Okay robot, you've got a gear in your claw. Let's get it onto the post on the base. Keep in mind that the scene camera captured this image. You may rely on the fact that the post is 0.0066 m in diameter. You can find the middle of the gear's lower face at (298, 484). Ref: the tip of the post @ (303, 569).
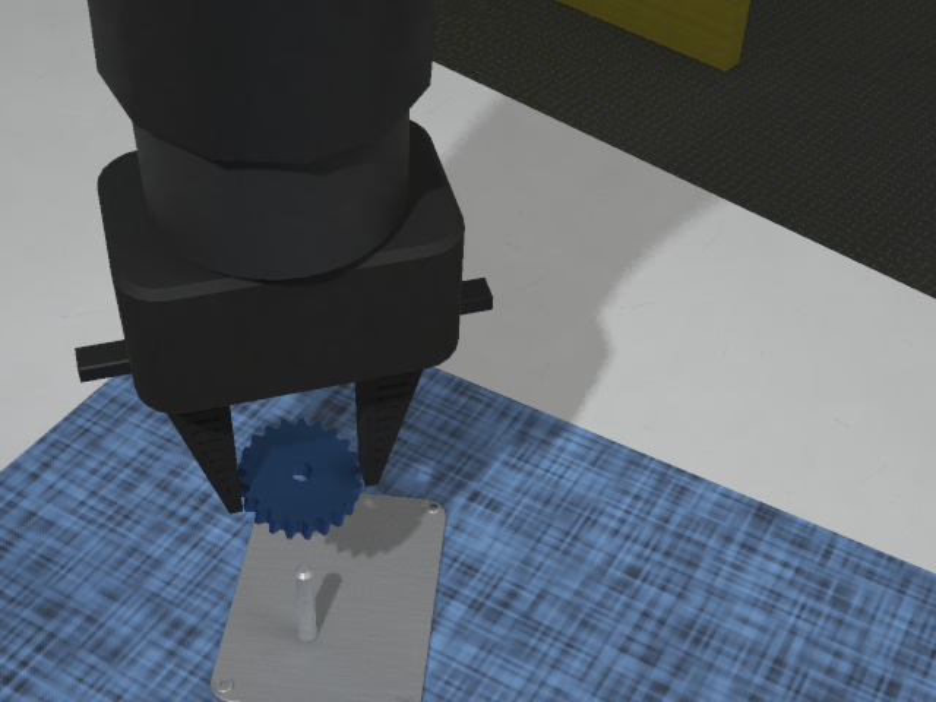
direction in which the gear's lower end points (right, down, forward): [-0.19, 0.56, 0.80]
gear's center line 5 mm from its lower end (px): (300, 477)
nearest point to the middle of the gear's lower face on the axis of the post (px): (298, 484)
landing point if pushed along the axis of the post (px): (303, 569)
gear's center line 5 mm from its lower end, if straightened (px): (297, 474)
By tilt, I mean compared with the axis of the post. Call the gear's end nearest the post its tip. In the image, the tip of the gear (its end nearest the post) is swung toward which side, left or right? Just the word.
left
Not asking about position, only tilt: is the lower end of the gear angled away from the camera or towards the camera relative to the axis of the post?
away
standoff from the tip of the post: 42.3 mm
